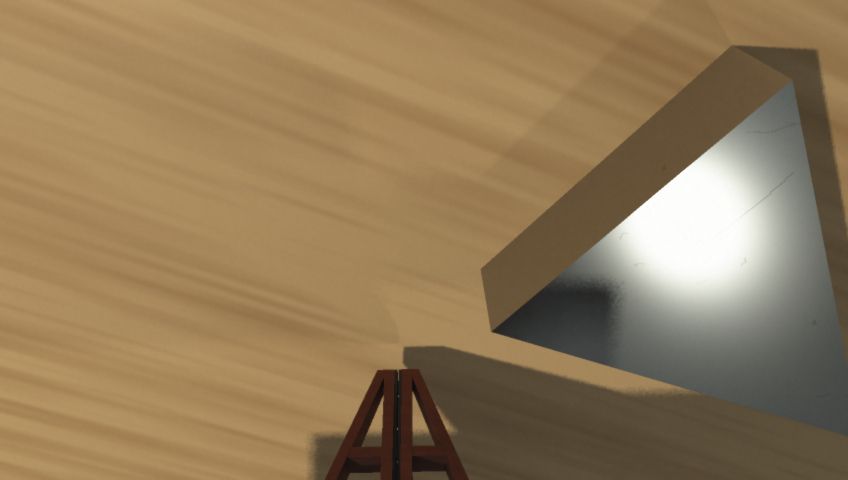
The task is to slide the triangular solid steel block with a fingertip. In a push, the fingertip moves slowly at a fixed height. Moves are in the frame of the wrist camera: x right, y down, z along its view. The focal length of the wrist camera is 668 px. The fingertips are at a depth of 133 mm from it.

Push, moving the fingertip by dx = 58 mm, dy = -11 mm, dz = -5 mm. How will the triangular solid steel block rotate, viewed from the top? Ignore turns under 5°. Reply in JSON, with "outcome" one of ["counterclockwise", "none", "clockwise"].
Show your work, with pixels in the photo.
The push goes from (398, 376) to (702, 325).
In the photo, it goes mostly right.
The center of mass is at (694, 270). Projected to the push's height, it's at (690, 265).
The push's line passes below the center of mass.
Pushing right, below the center of mass, turns it counterclockwise.
Answer: {"outcome": "counterclockwise"}
